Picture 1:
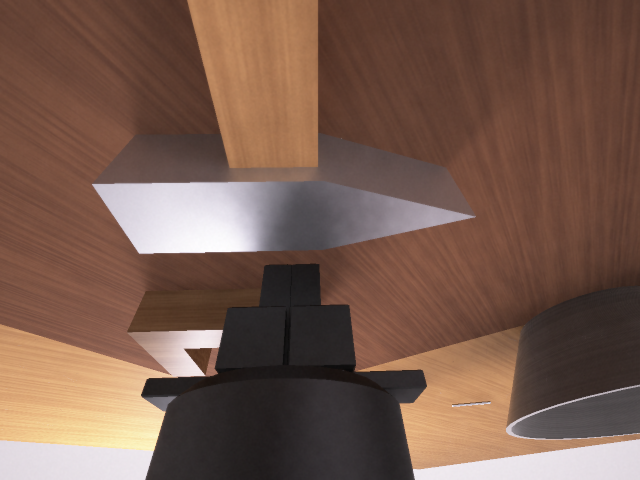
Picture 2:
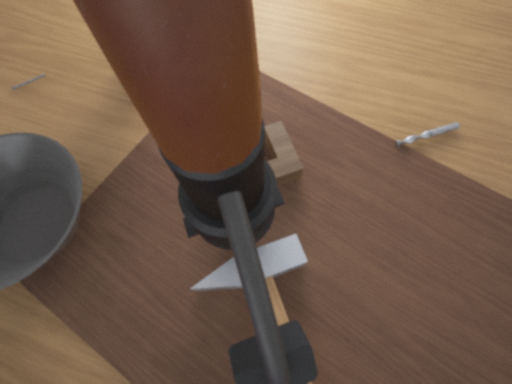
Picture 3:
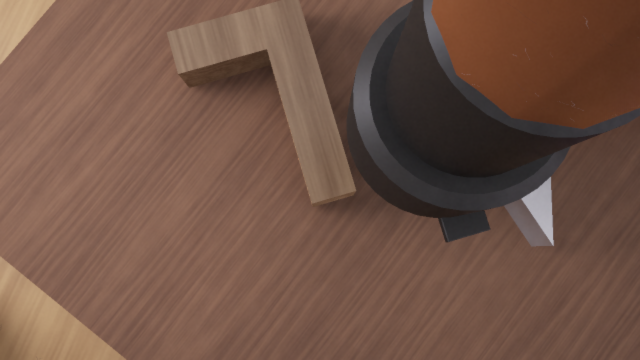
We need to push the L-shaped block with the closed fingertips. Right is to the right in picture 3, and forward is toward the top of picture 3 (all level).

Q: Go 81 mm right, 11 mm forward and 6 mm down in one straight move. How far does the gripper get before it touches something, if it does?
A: About 25 mm
